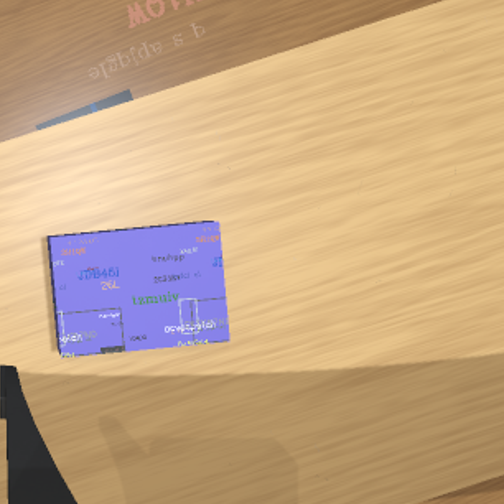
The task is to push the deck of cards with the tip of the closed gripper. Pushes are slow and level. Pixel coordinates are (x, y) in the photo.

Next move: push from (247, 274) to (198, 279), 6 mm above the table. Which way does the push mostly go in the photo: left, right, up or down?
left

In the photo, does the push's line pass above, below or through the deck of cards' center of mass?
Through it

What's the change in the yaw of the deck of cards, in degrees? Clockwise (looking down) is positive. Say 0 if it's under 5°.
0
